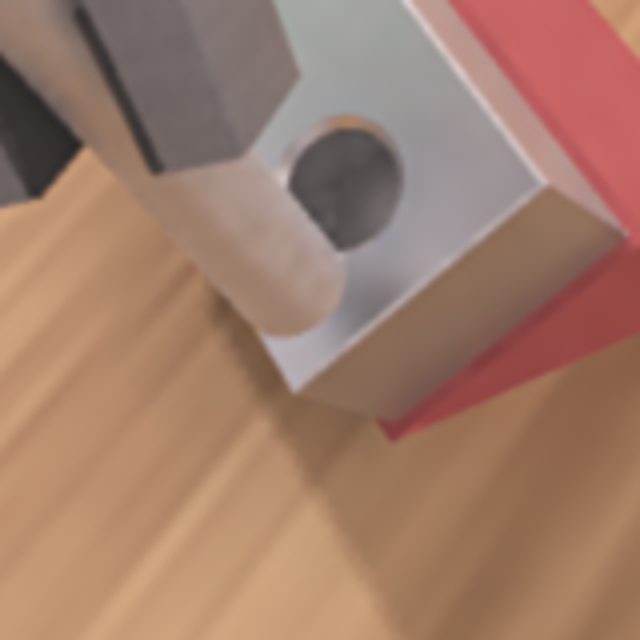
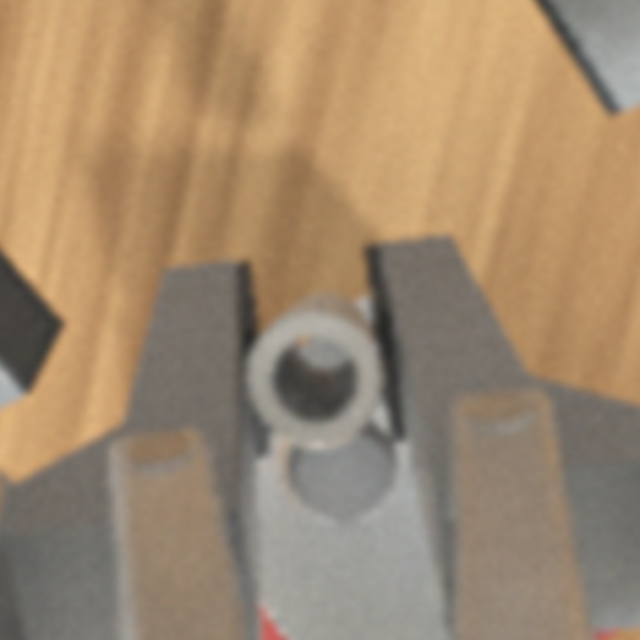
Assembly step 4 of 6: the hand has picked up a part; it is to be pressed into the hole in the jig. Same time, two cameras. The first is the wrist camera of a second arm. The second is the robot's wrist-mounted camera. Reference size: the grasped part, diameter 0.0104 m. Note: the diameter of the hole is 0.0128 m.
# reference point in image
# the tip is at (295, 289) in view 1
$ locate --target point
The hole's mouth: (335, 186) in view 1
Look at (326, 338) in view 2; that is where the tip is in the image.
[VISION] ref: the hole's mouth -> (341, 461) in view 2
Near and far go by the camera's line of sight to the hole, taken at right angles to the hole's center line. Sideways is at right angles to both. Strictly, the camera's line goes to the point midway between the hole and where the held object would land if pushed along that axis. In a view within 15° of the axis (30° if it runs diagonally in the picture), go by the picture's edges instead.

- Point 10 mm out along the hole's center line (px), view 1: (284, 161)
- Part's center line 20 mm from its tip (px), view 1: (187, 165)
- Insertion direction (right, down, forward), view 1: [0.56, 0.24, 0.79]
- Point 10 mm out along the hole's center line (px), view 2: (338, 440)
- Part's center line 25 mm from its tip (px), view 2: (322, 353)
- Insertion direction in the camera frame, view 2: [0.08, 0.39, 0.92]
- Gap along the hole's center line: 8 mm
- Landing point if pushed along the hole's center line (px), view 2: (329, 360)
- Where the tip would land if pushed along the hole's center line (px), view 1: (338, 306)

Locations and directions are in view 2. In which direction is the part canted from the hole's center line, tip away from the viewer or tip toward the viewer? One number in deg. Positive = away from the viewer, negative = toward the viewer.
21

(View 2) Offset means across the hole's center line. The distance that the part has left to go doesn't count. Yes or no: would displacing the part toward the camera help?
Yes

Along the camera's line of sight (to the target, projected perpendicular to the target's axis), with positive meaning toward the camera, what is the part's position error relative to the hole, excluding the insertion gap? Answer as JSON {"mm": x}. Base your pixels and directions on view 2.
{"mm": -12}
